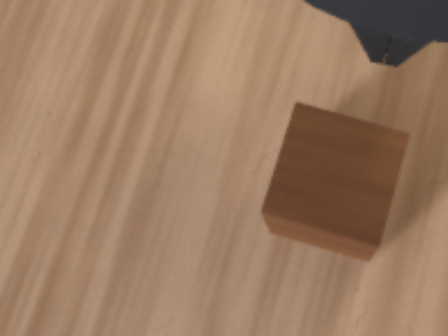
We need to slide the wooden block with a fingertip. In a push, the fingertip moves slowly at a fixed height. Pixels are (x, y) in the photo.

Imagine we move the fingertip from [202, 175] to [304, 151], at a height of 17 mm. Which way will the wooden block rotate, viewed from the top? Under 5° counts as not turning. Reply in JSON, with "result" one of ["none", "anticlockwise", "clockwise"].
{"result": "clockwise"}
